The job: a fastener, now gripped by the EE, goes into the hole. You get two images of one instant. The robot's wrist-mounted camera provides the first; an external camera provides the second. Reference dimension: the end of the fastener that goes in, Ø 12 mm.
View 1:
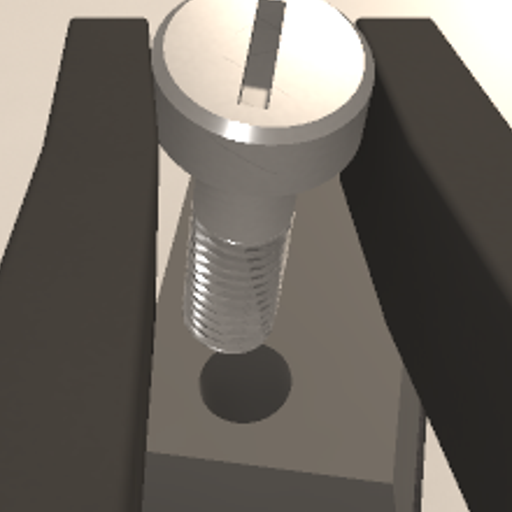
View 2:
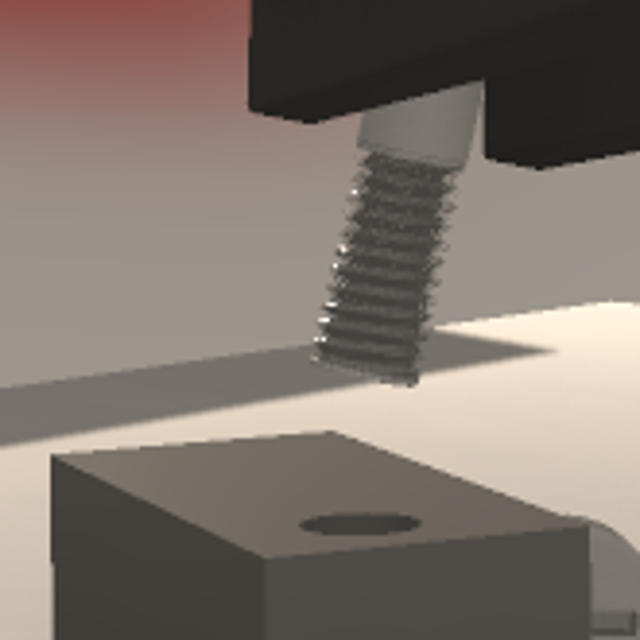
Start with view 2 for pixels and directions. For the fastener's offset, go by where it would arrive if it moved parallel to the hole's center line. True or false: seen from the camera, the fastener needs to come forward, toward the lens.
False
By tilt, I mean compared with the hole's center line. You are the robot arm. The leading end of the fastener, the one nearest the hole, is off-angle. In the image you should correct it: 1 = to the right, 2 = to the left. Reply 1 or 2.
1
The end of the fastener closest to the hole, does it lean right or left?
It leans left.
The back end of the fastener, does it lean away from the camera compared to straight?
Yes
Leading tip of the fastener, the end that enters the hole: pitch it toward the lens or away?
Away
